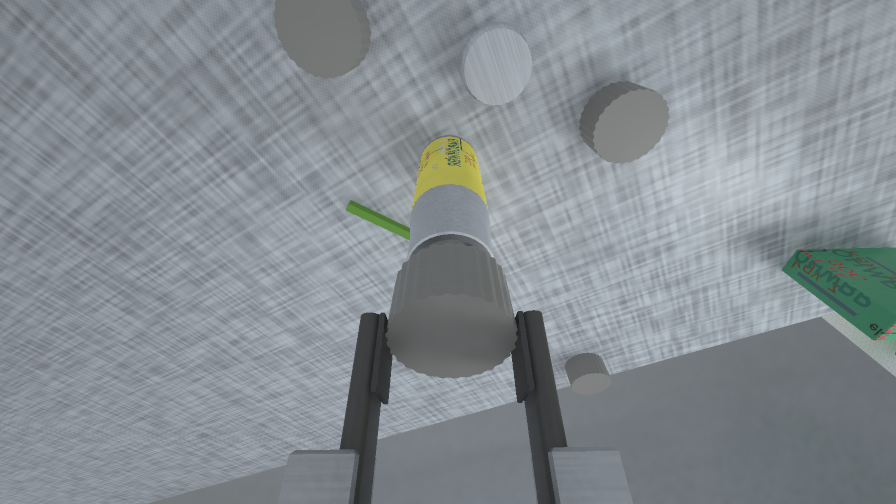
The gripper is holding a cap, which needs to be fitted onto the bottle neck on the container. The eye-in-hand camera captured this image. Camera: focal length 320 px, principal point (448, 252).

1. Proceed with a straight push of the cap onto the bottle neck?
Yes. It's lined up and straight, so push it straight on.
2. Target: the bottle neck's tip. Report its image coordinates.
(450, 269)
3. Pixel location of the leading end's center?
(450, 287)
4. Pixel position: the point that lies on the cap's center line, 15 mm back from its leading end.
(451, 315)
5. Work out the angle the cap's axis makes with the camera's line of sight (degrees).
43 degrees
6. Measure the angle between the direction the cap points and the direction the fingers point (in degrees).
18 degrees
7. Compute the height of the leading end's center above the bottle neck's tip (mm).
11.7 mm
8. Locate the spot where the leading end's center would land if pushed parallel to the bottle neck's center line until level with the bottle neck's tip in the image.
(450, 269)
